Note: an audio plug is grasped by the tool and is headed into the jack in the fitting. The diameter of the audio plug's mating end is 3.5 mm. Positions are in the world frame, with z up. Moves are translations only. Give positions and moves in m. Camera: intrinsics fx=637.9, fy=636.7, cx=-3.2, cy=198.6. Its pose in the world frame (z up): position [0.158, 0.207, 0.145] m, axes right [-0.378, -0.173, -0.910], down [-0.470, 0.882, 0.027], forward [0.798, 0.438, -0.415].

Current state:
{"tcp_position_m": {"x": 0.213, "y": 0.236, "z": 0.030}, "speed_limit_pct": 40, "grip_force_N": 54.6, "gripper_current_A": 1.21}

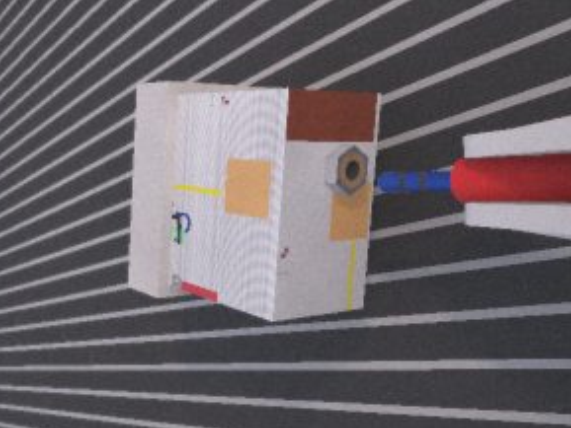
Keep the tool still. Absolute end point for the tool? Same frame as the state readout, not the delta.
{"x": 0.213, "y": 0.236, "z": 0.030}

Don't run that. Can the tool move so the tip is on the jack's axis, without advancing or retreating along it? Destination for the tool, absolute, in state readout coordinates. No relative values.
{"x": 0.214, "y": 0.234, "z": 0.029}
